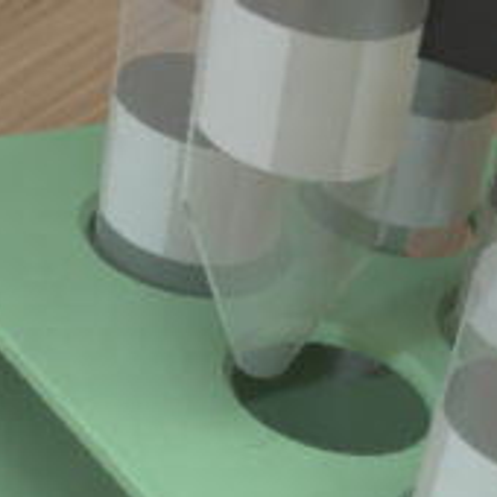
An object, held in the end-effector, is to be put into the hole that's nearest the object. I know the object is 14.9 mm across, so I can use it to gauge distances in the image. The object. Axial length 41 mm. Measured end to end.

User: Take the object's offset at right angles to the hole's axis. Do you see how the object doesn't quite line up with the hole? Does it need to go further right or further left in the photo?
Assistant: It needs to go further right.
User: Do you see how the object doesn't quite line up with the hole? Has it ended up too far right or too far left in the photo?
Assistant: It's ended up too far left.
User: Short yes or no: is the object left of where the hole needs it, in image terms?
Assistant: Yes
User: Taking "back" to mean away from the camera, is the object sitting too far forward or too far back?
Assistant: too far forward
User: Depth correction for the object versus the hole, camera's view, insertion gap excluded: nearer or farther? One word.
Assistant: farther
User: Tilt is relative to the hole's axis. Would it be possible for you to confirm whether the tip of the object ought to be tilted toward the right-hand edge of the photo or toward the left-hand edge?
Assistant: It ought to be tilted toward the left-hand edge.
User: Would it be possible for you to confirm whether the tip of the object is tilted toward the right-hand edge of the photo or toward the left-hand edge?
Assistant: It is tilted toward the right-hand edge.
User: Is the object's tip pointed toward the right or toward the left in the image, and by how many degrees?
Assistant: Toward the right, 1.6°
